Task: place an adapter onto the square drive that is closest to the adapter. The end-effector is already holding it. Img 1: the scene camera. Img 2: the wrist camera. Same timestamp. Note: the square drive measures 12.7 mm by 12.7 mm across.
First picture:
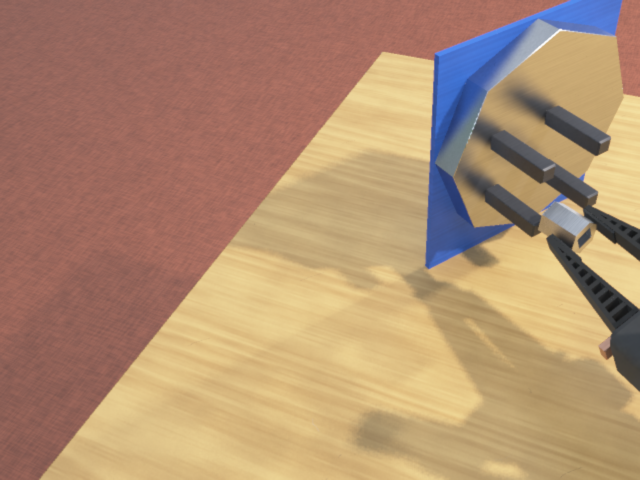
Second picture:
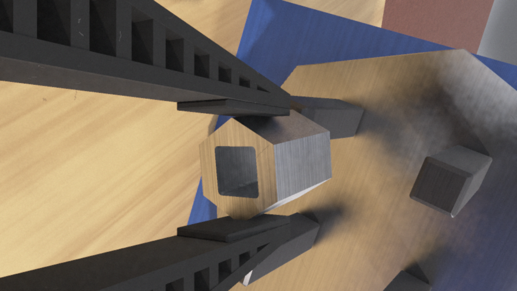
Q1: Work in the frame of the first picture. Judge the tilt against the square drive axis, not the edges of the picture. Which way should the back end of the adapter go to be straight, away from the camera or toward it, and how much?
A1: Toward the camera, 3 degrees.
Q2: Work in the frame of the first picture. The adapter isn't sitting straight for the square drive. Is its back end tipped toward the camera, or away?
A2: Away
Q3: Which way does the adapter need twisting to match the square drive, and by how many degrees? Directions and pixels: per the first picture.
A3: Clockwise, 23°
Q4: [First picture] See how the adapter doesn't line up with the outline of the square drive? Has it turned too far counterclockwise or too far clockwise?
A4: counterclockwise
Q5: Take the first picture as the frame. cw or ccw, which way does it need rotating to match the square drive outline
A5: cw
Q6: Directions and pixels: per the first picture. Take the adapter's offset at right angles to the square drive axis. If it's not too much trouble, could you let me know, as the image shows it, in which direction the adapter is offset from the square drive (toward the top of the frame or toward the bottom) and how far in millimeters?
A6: Toward the top of the frame, 11.9 mm
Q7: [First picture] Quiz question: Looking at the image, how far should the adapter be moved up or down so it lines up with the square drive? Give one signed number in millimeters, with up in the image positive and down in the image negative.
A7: -11.9 mm
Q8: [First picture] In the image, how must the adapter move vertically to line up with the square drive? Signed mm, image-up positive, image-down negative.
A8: -11.9 mm
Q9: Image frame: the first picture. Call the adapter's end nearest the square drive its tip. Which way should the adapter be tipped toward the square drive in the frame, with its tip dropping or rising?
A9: rising
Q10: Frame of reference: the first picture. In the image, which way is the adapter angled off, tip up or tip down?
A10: Tip down
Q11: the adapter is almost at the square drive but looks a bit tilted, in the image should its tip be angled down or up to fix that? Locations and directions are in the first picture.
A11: its tip should be angled up.
